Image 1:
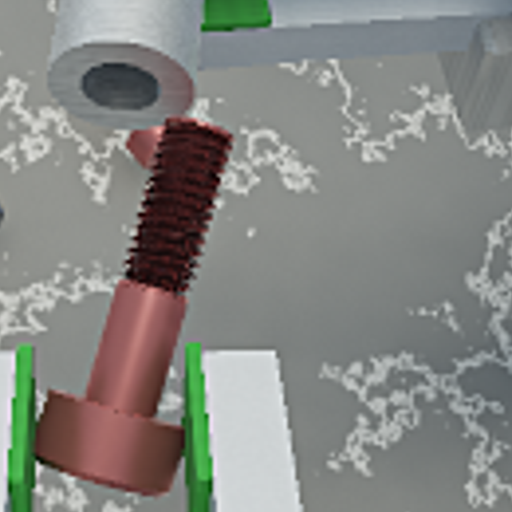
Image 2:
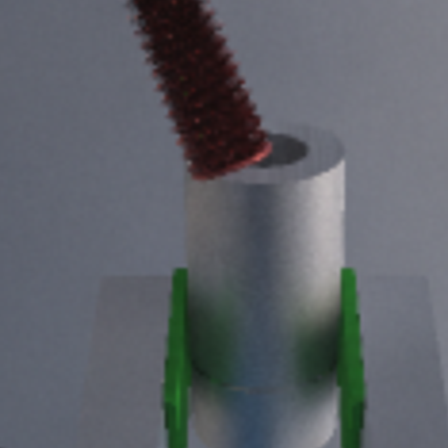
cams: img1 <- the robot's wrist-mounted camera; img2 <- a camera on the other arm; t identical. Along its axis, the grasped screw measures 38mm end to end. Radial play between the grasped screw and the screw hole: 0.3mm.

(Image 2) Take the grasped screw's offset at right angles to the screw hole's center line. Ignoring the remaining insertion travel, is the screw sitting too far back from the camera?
No.
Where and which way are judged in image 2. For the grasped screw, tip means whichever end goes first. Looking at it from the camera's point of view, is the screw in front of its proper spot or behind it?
front
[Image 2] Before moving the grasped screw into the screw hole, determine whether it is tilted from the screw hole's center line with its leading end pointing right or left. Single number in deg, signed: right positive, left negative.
21
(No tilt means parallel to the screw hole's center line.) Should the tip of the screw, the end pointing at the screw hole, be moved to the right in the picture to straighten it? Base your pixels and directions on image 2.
No
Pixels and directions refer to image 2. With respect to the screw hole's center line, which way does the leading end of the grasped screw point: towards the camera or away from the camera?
Towards
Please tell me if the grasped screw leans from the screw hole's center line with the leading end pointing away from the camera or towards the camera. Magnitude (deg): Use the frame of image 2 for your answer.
12° towards
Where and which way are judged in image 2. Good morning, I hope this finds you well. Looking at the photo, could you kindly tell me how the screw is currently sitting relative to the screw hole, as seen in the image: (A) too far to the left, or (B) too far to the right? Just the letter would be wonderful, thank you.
A
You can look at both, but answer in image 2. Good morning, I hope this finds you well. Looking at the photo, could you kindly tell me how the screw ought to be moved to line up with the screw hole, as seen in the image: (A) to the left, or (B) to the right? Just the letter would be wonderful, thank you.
B
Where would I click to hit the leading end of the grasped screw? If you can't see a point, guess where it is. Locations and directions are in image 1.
(200, 127)
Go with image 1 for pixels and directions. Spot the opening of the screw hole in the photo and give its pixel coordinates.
(120, 87)
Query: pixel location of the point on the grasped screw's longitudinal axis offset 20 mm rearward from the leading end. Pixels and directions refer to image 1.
(147, 310)
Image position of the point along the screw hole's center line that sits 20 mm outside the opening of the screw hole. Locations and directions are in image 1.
(97, 255)
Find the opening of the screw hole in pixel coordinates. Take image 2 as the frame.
(264, 149)
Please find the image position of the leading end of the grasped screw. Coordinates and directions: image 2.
(233, 164)
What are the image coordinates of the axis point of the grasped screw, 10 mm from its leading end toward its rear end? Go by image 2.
(190, 59)
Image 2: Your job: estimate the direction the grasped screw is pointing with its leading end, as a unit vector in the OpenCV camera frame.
[0.37, 0.90, 0.23]
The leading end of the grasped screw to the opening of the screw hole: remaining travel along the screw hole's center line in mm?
2.3 mm
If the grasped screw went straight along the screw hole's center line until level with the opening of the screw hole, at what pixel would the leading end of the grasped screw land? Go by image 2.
(233, 187)
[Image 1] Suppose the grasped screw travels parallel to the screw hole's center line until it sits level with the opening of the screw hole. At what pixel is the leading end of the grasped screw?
(202, 110)
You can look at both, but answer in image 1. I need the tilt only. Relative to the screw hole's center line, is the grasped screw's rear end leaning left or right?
Left
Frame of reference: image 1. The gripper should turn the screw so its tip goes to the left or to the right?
So the tip goes to the left.
